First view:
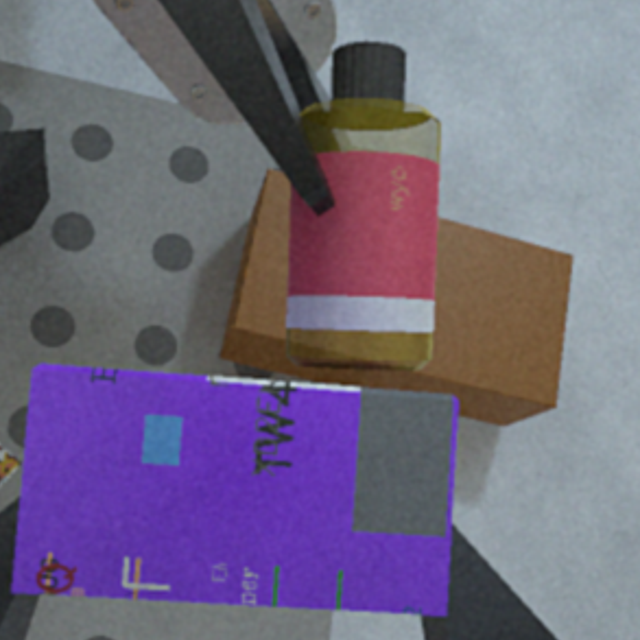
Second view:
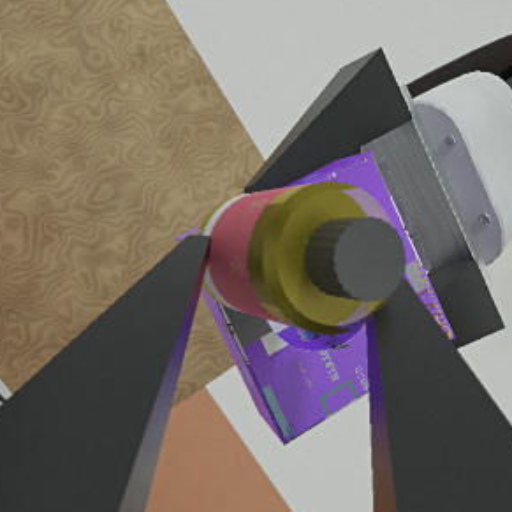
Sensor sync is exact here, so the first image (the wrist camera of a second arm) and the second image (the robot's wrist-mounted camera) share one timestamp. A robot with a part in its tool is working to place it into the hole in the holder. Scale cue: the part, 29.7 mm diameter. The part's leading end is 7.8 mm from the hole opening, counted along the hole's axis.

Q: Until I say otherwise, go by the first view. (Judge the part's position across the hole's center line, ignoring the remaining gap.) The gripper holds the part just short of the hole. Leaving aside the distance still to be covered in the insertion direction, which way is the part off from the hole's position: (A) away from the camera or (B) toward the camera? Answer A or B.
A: A
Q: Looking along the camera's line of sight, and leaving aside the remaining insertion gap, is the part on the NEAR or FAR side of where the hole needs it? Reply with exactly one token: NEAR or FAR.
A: FAR
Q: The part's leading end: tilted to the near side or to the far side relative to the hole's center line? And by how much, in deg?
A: 8.5 deg to the far side
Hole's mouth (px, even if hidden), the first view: (261, 393)
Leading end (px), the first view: (357, 366)
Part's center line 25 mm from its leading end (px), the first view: (362, 243)
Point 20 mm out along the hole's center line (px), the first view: (269, 285)
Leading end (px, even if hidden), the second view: (247, 251)
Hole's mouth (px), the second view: (320, 288)
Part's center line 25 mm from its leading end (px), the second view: (286, 254)
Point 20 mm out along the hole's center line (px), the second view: (344, 296)
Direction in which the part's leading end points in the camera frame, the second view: [-0.47, 0.09, 0.88]
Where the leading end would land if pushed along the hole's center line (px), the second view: (241, 250)
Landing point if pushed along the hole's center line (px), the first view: (355, 404)
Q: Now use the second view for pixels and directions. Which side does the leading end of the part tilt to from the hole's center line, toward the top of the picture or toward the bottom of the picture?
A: Down
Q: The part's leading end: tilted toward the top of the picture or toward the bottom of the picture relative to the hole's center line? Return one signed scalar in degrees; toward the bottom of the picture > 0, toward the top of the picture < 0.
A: +3.5
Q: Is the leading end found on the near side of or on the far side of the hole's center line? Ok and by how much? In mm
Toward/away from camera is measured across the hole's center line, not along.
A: 24.3 mm to the near side
